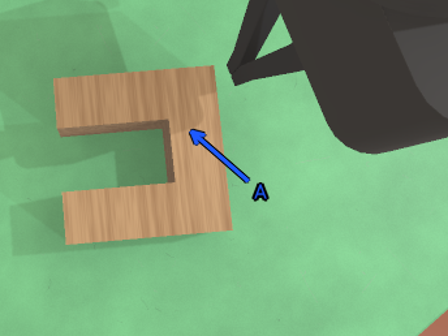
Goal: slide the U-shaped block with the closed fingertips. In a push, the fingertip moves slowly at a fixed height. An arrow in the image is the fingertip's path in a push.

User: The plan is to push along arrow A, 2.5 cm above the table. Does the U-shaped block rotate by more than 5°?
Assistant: Yes.
